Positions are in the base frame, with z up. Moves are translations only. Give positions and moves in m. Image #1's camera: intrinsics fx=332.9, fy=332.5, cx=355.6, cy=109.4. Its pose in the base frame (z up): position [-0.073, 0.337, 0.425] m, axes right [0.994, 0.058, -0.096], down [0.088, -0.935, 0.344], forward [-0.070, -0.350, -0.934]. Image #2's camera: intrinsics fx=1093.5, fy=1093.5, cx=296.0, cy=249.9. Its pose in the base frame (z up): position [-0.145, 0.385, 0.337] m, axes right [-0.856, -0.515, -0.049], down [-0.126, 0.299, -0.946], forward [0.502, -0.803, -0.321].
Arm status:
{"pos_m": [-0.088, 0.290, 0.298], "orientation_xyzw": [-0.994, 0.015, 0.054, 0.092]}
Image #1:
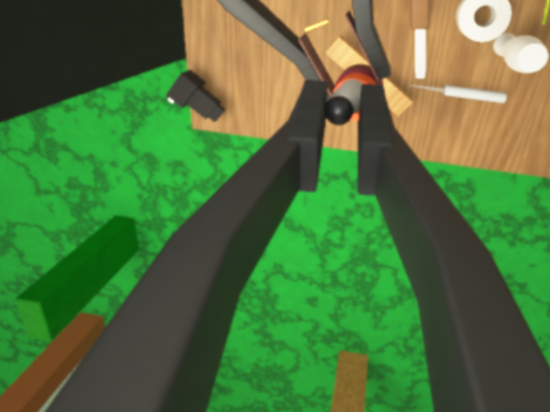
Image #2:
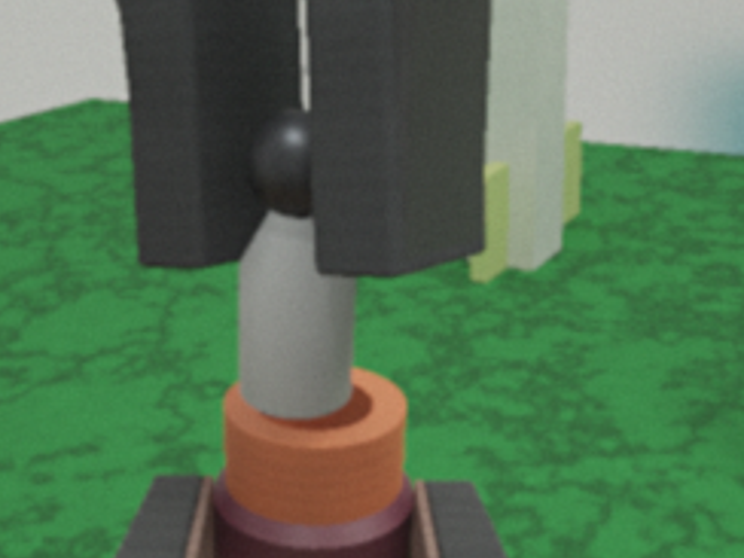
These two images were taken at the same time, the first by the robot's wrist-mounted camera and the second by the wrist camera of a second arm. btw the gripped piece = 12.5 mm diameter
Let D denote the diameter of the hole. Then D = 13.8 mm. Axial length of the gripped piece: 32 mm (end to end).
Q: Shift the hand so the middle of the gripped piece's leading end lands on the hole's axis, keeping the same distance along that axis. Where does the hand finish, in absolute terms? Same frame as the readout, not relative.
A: [-0.088, 0.285, 0.298]
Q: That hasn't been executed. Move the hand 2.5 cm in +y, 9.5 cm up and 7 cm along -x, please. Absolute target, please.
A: [-0.158, 0.315, 0.393]
